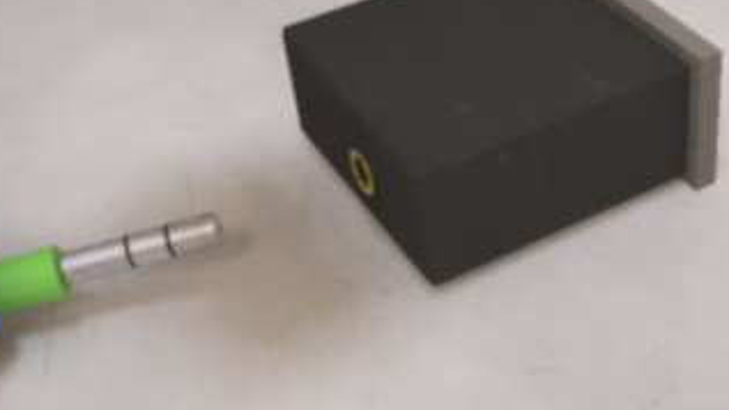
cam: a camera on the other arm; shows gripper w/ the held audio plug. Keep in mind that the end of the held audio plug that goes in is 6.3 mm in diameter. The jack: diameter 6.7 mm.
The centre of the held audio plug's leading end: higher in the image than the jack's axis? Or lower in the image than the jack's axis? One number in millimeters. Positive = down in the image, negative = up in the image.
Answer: -0.3
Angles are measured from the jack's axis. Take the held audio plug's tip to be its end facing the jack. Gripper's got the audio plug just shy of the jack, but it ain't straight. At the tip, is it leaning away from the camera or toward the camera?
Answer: Toward
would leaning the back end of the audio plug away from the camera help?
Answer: no
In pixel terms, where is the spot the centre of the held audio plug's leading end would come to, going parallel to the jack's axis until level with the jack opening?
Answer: (357, 172)
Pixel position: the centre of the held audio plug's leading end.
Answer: (221, 226)
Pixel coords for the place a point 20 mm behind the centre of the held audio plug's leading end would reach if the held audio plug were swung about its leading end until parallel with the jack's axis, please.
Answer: (117, 268)
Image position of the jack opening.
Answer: (361, 172)
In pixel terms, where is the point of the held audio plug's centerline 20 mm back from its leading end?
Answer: (115, 255)
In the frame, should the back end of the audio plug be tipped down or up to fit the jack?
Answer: down
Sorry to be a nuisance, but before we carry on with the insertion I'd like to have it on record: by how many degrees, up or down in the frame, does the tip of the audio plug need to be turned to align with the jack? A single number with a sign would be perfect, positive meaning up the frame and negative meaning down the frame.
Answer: +6.9°
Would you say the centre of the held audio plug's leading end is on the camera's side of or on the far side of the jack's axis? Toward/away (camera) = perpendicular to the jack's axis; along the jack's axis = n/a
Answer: Far side
